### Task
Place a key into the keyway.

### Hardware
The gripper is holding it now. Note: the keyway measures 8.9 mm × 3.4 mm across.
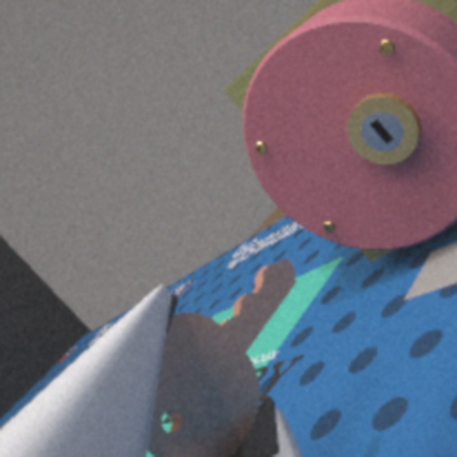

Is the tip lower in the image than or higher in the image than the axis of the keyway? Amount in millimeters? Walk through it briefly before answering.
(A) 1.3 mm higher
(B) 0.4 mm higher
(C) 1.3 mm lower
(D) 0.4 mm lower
Tip at [286, 264], keyway at [381, 131]
Gap along the axis ≈ 82.4 mm
Pushed straight in, it lands at [378, 127]
Its miss has a component of 3.7 px up in the image
Scale that way ≈ 2.78 px/mm
Offset = 3.7 / 2.78 = 1.3 mm
Answer: A
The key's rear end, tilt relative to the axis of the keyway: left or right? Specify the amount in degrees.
left, 6°
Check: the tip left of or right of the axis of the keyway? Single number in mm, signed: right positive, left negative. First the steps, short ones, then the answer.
Tip at [286, 264], keyway at [381, 131]
Gap along the axis ≈ 82.4 mm
Pushed straight in, it lands at [378, 127]
Its miss has a component of 4.4 px left
Scale that way ≈ 3.01 px/mm
Offset = 4.4 / 3.01 = 1.5 mm
Answer: -1.5
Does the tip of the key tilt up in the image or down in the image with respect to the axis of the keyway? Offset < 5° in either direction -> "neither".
up
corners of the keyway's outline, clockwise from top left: [369, 124], [377, 118], [394, 139], [386, 144]
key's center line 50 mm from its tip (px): [160, 431]
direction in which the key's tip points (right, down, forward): [0.51, -0.57, 0.65]
